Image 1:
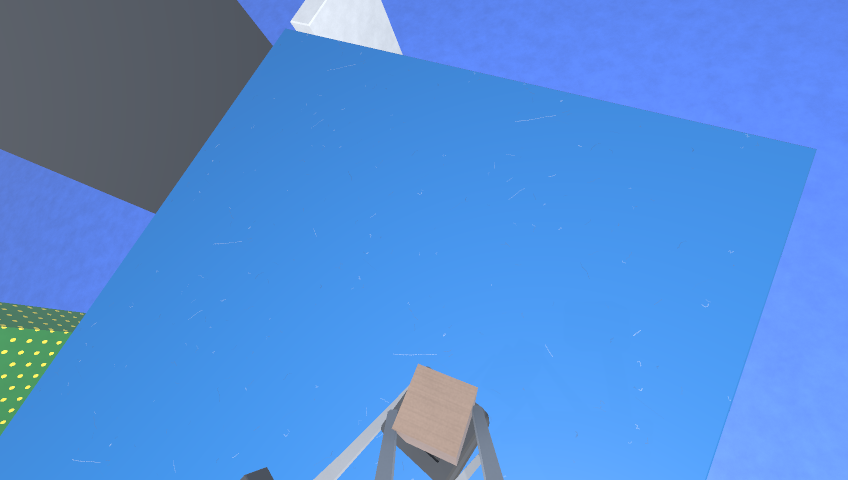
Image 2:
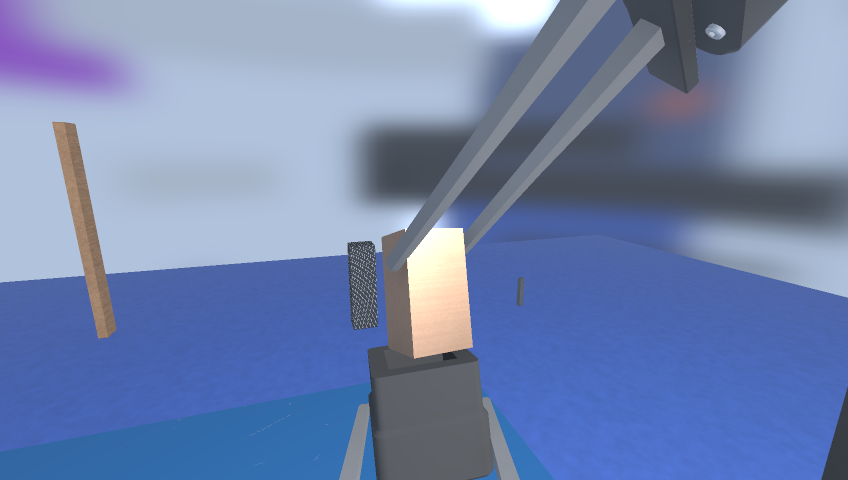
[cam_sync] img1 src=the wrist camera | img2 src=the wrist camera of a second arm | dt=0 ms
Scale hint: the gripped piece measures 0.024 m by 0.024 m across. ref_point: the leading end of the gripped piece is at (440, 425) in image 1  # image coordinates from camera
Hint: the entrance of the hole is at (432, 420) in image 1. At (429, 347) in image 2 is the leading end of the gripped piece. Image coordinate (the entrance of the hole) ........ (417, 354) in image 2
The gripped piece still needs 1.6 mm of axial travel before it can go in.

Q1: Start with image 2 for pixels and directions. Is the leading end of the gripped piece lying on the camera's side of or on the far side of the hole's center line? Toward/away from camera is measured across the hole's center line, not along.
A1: far side
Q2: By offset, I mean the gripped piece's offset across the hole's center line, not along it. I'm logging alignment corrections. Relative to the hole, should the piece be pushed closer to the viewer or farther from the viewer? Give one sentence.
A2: It should be pushed closer to the viewer.
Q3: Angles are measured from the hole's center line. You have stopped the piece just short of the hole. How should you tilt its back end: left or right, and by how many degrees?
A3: Left, 2°
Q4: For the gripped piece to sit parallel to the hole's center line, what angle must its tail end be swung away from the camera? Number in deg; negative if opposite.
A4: -5
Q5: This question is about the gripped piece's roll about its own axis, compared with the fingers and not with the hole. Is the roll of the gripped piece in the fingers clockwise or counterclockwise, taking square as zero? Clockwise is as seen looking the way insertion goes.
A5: clockwise
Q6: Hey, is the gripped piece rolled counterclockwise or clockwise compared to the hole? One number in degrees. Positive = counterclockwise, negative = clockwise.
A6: 16
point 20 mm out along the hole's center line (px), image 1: (426, 414)
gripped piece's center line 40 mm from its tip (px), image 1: (436, 409)
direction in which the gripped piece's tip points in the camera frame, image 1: [0.08, 0.57, 0.82]
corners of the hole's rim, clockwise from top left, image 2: (383, 350), (441, 341), (457, 358), (389, 369)
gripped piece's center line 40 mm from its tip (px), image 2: (421, 243)
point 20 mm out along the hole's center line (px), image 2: (412, 301)
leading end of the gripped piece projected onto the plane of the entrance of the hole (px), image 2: (429, 351)
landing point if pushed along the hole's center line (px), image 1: (441, 426)
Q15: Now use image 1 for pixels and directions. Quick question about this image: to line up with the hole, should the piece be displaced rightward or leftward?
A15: It should be displaced leftward.
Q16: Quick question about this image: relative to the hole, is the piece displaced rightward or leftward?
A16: It's displaced rightward.
